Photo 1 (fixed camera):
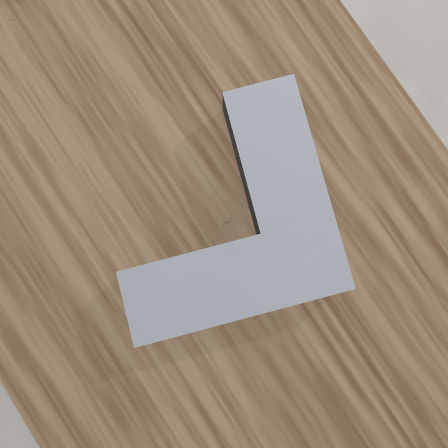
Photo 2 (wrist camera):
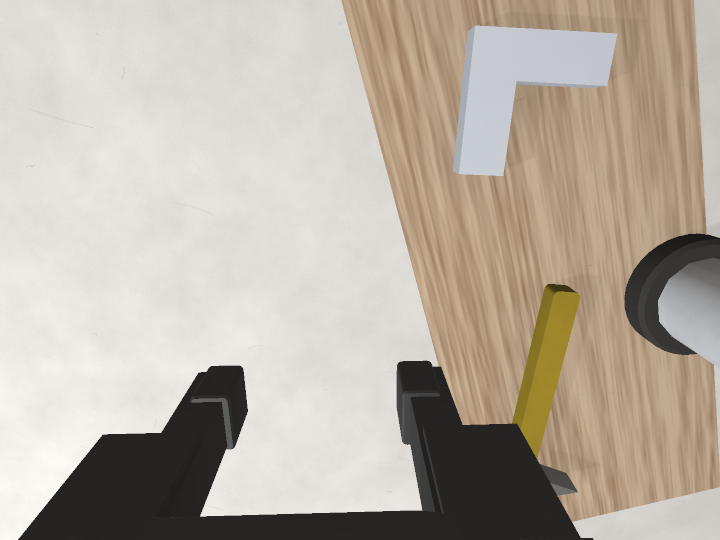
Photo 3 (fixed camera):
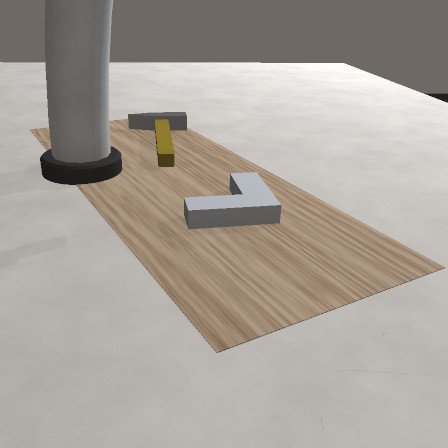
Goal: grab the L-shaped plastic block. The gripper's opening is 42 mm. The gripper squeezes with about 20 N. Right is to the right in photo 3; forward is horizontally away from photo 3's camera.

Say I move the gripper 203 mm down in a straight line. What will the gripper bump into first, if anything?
Nothing
